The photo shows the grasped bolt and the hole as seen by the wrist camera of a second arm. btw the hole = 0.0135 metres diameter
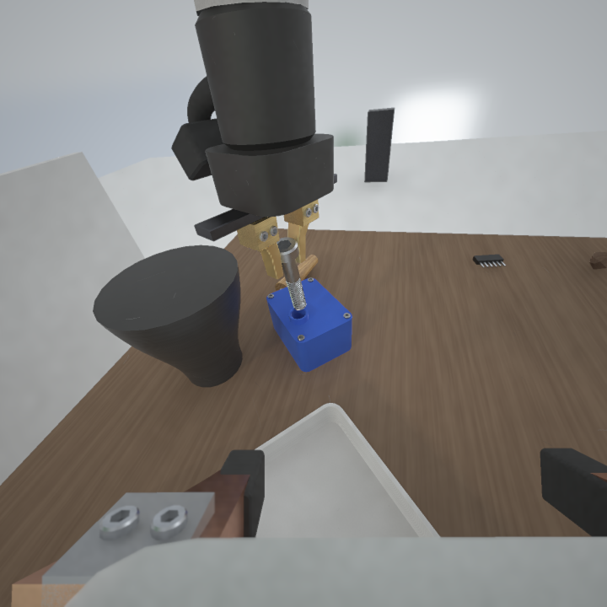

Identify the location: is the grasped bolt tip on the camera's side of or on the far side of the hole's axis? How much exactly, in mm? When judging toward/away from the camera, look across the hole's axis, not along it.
camera's side, 2.4 mm
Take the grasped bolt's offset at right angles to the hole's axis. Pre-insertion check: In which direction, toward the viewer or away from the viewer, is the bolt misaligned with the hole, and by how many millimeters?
Toward the viewer, 2.4 mm
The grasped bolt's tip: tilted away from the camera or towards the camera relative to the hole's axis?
away
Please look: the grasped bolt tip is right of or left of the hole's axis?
right
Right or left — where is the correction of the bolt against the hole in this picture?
Left
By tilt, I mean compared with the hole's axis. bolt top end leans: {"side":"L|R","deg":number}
{"side":"L","deg":4}
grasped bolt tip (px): [299, 305]
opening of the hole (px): [298, 313]
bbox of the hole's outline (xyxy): [290, 308, 305, 318]
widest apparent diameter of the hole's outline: 15 px
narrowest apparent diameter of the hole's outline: 10 px
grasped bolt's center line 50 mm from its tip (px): [288, 262]
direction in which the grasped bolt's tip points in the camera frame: [0.15, 0.63, 0.76]
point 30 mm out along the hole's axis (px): [293, 287]
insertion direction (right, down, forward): [0.11, 0.74, 0.66]
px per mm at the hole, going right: 1.1
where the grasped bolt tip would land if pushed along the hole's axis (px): [301, 314]
